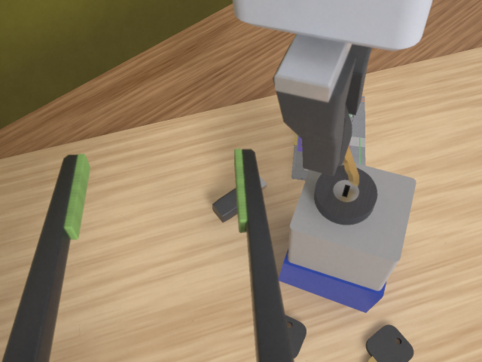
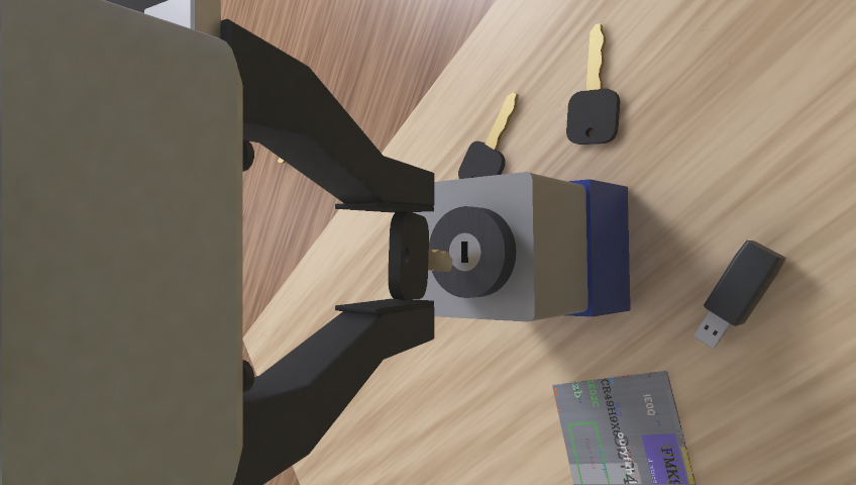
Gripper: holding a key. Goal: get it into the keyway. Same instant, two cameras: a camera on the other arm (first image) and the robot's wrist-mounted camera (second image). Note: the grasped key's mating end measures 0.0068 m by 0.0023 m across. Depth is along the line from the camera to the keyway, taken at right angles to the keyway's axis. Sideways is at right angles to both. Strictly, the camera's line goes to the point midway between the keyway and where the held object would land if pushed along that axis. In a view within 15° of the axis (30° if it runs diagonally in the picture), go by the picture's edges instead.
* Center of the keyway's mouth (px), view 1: (346, 190)
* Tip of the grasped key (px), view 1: (356, 184)
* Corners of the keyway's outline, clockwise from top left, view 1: (345, 184), (350, 185), (347, 197), (341, 196)
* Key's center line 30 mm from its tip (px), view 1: (343, 148)
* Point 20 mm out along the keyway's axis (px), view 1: (351, 169)
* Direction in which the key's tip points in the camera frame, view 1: [0.39, 0.55, 0.74]
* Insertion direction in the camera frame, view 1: [0.07, 0.52, 0.85]
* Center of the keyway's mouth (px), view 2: (464, 252)
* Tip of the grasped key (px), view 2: (449, 261)
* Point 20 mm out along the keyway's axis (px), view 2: (428, 251)
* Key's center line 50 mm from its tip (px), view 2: (397, 254)
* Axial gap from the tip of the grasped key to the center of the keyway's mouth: 3 mm
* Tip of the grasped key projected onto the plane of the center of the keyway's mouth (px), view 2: (455, 261)
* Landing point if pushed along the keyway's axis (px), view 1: (355, 187)

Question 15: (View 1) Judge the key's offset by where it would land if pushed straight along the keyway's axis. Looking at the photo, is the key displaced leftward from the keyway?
No

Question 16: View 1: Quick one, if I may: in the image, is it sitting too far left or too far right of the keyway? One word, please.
right

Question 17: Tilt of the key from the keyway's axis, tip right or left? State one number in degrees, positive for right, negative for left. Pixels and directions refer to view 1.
20

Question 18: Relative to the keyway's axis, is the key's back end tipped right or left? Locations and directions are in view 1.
Left

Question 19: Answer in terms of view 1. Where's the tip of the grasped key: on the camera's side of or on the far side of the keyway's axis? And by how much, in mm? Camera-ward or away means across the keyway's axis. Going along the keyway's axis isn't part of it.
Far side, 3 mm

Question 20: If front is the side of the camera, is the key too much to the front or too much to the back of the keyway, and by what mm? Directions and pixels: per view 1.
Too much to the back, 3 mm.

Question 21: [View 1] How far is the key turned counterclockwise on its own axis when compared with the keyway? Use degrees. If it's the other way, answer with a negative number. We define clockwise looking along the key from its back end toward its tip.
-2

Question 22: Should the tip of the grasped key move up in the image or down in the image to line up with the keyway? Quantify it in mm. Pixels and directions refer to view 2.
Up, 3 mm

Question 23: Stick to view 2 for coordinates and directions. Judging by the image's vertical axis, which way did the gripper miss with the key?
Down

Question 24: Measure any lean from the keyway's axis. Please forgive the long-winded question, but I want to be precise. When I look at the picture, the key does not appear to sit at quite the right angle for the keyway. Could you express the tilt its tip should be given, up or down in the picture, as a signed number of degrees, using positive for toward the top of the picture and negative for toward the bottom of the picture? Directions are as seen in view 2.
+3°
